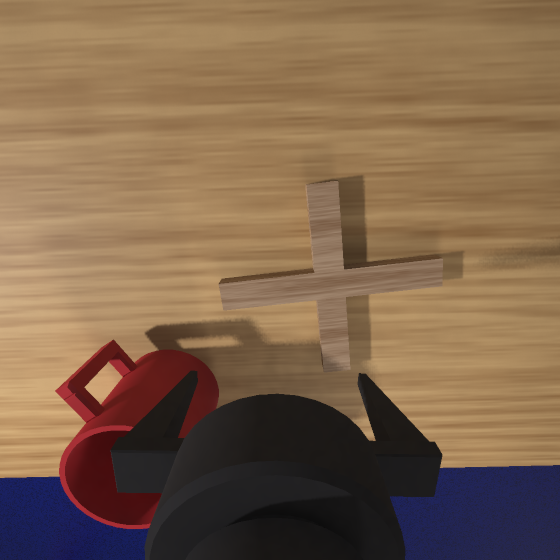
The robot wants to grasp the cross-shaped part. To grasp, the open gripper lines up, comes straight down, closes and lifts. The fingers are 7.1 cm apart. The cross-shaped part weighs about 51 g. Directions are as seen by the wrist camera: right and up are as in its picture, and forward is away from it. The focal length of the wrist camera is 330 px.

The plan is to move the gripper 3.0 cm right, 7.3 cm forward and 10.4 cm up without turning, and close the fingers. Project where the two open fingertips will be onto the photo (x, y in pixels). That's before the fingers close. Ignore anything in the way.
(269, 186) and (376, 188)

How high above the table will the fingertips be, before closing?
1.9 cm

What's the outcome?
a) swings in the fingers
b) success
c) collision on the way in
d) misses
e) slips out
d

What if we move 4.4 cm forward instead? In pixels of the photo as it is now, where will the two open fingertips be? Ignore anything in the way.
(216, 354) and (340, 355)

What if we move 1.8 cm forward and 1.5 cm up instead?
(206, 334) and (349, 336)

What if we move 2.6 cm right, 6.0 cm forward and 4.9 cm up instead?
(262, 269) and (376, 270)

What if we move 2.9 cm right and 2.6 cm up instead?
(263, 318) and (423, 320)

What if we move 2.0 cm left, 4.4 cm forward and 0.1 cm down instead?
(181, 355) and (304, 357)

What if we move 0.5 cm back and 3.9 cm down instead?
(194, 469) and (360, 472)

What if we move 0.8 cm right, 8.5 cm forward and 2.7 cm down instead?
(239, 379) and (341, 381)

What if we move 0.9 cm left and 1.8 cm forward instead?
(187, 365) and (330, 367)
